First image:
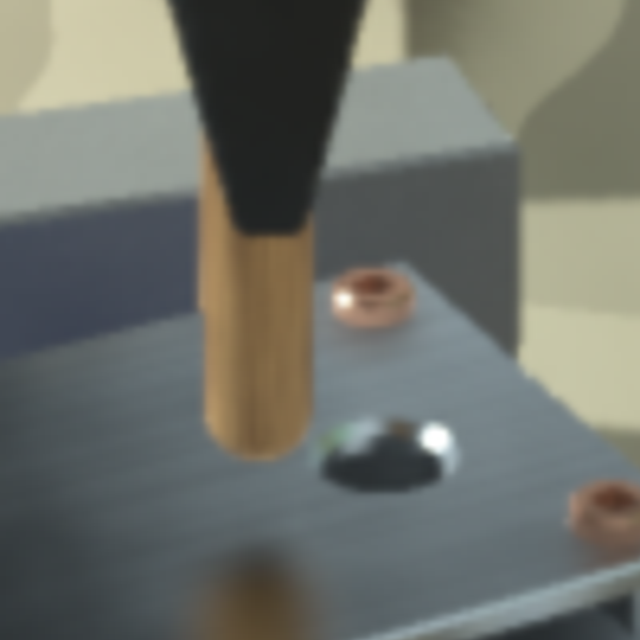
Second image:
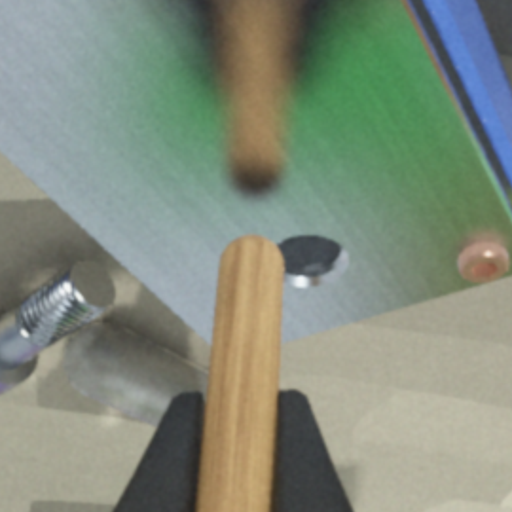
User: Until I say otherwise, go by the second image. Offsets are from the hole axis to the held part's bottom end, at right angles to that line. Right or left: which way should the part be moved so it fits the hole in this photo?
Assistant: right

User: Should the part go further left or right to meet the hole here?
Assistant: right

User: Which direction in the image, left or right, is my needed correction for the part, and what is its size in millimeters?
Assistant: Right, 6.3 mm

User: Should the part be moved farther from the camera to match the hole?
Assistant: Yes

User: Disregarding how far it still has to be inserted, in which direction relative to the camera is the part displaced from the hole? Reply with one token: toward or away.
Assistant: toward
